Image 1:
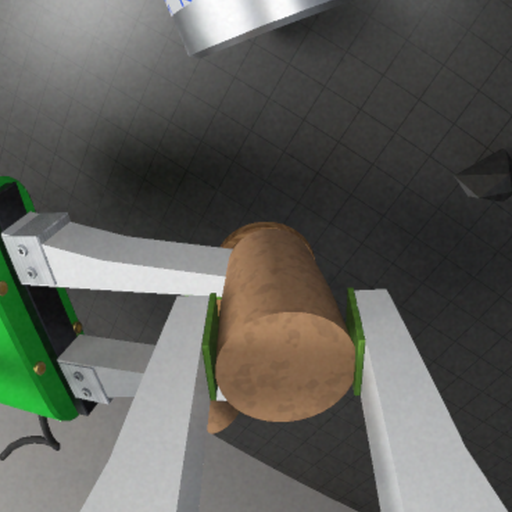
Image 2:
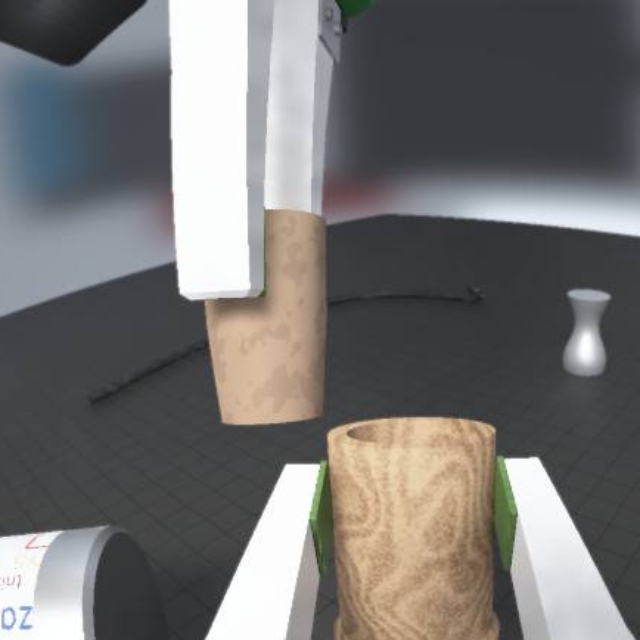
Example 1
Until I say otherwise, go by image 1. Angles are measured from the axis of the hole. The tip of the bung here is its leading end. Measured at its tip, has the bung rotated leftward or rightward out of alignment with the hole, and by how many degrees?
Leftward, 2°
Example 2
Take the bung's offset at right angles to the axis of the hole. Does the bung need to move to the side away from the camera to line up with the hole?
Yes
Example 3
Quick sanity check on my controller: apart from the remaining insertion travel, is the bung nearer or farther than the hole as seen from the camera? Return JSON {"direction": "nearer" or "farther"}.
{"direction": "nearer"}
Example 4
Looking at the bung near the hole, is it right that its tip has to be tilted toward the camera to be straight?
Yes
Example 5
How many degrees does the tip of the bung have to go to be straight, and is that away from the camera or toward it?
2°, toward the camera
